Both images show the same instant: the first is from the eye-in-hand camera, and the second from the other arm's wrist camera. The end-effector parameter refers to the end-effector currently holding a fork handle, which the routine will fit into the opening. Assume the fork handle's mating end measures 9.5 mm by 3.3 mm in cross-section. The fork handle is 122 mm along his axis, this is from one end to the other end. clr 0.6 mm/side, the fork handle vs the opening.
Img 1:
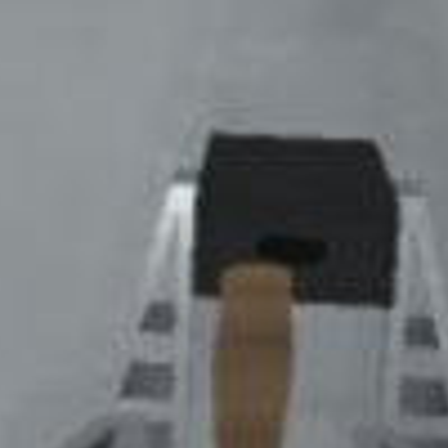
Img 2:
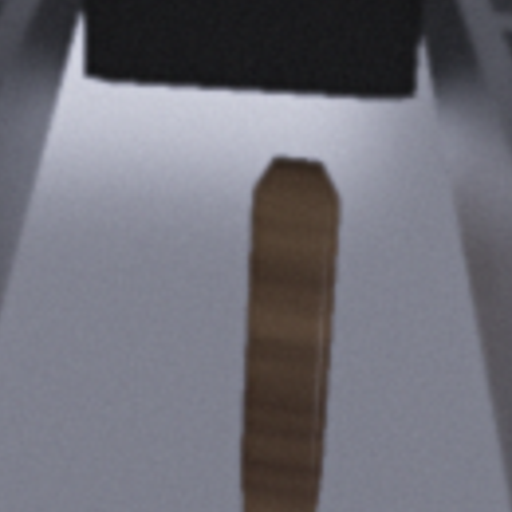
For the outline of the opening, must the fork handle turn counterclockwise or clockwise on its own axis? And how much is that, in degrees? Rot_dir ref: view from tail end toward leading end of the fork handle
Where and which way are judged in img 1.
clockwise, 4 deg
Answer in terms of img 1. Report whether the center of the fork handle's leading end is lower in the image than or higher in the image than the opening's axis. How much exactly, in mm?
higher, 0.6 mm
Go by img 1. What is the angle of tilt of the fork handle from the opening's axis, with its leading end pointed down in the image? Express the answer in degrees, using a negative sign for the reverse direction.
0
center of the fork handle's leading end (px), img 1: (256, 271)
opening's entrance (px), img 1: (291, 250)
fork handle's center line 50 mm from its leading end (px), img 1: (251, 394)
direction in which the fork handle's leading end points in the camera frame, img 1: [0.07, -0.17, 0.98]
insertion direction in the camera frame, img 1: [0.07, -0.17, 0.98]
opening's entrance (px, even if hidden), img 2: (254, 51)
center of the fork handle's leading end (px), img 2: (298, 164)
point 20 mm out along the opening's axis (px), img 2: (247, 210)
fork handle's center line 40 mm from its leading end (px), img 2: (282, 453)
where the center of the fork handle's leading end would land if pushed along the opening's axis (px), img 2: (304, 51)
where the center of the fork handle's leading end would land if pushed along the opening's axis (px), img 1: (258, 246)
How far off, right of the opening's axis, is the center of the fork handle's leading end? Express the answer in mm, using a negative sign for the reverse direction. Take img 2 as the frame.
5.1
